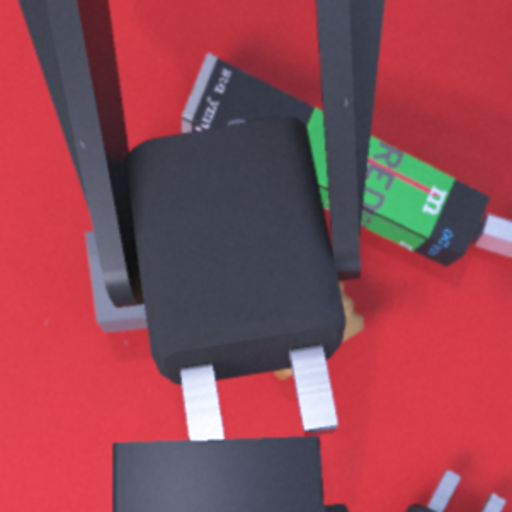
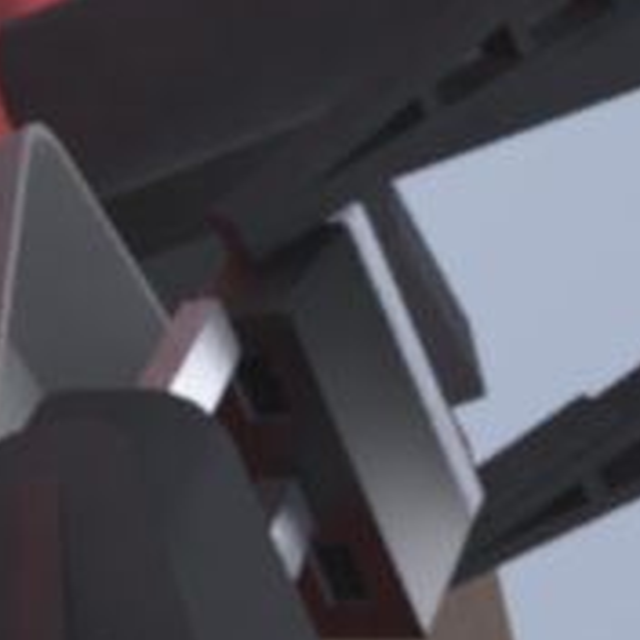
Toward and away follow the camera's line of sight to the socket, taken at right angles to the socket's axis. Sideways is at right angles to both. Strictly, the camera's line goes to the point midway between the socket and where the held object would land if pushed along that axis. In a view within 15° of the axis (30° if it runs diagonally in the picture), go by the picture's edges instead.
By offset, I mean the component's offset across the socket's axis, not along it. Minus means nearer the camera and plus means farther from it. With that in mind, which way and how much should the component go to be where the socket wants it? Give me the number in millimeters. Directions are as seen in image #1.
-1 mm
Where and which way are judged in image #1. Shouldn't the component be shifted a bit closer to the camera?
Yes
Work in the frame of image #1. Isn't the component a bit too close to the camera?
No
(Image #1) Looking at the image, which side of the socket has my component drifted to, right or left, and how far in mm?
Right, 9 mm
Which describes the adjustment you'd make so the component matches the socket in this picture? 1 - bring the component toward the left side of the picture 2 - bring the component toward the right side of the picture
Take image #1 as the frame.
1
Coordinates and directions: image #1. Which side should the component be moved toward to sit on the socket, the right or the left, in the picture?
left
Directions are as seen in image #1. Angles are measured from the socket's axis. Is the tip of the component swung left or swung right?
It's swung right.
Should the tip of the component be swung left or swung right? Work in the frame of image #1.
It should be swung left.
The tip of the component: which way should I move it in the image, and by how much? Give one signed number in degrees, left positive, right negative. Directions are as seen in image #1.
6.4°
